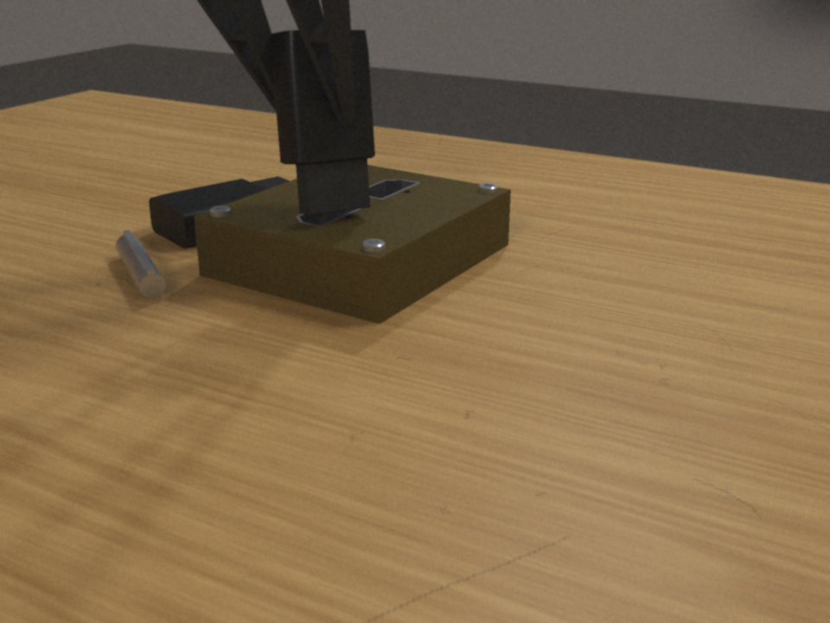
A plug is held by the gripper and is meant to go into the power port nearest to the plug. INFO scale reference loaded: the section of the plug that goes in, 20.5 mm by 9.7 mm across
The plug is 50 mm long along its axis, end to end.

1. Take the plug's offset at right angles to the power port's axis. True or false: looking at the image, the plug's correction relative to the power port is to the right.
False

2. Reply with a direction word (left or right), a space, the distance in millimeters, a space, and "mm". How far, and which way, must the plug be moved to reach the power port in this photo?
left 1.4 mm

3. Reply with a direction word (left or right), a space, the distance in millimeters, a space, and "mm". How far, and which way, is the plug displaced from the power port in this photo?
right 1.4 mm

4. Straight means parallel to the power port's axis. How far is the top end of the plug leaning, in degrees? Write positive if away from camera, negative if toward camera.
+11.7°

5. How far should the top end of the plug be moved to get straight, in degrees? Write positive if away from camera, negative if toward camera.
-11.7°

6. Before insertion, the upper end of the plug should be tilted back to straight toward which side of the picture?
Right

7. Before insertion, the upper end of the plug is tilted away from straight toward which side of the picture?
Left

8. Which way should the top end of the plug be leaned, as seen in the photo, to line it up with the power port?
Right

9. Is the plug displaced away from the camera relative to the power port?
No

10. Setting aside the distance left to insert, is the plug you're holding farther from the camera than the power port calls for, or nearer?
Nearer

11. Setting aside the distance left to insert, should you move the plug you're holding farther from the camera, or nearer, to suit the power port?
Farther
